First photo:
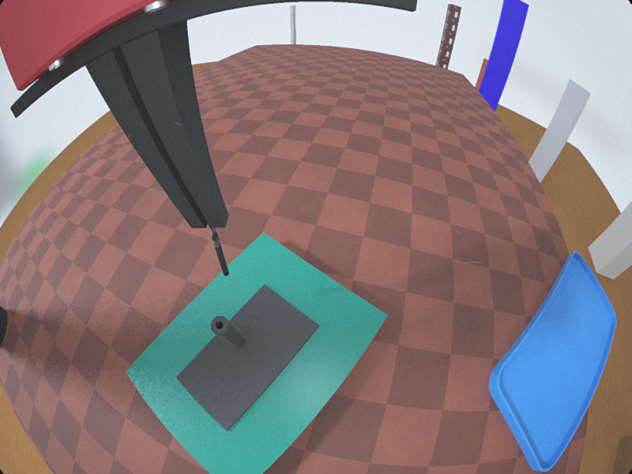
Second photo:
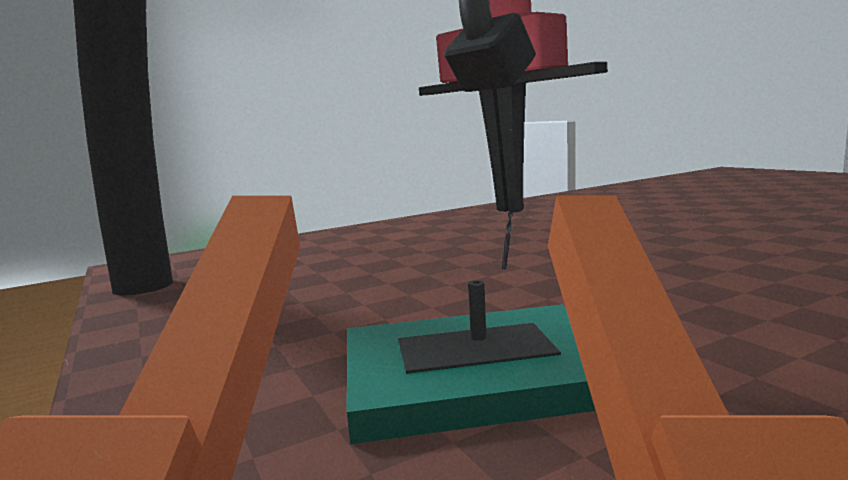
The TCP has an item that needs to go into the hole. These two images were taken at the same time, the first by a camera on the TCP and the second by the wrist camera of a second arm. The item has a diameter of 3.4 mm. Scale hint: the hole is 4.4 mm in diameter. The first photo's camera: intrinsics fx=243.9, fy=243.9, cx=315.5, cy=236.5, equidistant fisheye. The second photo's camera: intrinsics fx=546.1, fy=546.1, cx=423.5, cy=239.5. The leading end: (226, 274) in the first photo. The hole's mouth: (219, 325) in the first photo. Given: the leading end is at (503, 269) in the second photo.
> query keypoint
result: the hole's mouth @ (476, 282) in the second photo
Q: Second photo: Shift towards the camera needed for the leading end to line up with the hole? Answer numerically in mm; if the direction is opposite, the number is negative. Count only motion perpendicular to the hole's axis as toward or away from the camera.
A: +23
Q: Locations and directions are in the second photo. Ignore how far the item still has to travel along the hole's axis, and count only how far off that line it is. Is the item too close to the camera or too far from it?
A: Too far
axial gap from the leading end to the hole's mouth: 2 mm
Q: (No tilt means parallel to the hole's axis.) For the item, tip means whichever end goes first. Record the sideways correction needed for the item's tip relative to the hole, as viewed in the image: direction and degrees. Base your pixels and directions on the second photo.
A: Right, 9°
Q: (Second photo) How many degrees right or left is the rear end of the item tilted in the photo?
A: 9° right.
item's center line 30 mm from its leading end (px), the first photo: (214, 235)
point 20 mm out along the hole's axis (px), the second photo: (474, 251)
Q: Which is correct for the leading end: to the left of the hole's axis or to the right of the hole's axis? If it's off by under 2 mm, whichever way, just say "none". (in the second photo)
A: right
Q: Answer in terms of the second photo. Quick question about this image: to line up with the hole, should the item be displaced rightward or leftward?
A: It should be displaced leftward.
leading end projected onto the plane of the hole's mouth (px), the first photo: (227, 275)
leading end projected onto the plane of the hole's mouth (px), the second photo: (503, 271)
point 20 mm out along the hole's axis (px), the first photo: (204, 312)
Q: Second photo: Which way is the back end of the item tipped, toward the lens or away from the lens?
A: Away from the lens
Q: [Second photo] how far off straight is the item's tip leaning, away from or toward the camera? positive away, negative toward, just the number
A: -5°
